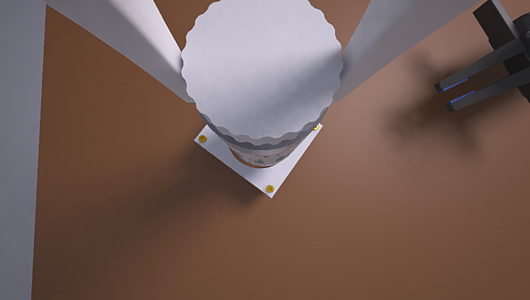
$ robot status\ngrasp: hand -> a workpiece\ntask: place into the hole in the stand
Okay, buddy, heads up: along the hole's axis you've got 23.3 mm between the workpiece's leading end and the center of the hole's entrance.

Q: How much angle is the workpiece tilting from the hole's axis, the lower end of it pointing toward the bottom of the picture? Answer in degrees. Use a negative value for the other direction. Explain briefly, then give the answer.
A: Lower end at [263, 131]
50 mm back along its center line: [263, 111]
If it were straight, that would be at [267, 110]
The difference has a component of 1.3 px toward the bottom of the picture
At about 1.83 px/mm, that's 1.3 / 1.83 = 0.7 mm
Its tail end leans asin(0.7 / 50) = 1° that way, so its lower end points toward the top of the picture
Answer: -1
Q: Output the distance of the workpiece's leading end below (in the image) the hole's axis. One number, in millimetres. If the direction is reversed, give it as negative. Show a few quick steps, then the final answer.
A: Lower end at [263, 131], hole at [260, 134]
Gap along the axis ≈ 23.3 mm
Pushed straight in, it lands at [262, 138]
Its miss has a component of 3.2 px toward the bottom of the picture
Scale that way ≈ 1.15 px/mm
Offset = 3.2 / 1.15 = 2.8 mm
Answer: 2.8
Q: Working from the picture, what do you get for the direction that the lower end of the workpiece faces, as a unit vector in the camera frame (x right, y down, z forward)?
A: [0.00, 0.14, 0.99]
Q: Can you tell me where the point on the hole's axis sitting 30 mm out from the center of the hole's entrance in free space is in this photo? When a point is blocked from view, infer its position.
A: [261, 125]
